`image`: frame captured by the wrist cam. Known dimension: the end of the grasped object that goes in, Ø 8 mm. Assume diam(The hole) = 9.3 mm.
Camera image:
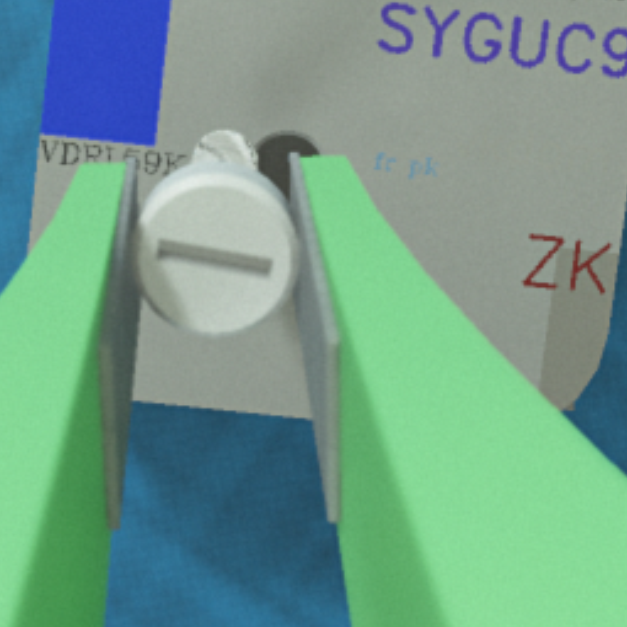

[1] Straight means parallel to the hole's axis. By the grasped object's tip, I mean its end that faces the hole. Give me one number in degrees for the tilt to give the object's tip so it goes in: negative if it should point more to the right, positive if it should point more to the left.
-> +2°

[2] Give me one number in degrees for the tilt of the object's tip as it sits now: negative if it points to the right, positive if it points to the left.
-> -2°

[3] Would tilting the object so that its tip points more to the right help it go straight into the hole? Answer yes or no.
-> no

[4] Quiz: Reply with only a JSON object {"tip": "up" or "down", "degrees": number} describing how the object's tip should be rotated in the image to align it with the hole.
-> {"tip": "down", "degrees": 2}

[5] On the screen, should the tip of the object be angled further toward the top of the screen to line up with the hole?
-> No

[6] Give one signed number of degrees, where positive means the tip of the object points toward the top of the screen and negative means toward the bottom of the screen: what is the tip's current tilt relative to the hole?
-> 2

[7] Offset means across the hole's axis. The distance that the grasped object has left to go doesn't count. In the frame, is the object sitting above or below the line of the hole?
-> Above

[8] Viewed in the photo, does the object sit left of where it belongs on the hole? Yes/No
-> Yes

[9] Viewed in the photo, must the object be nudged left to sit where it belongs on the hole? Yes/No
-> No
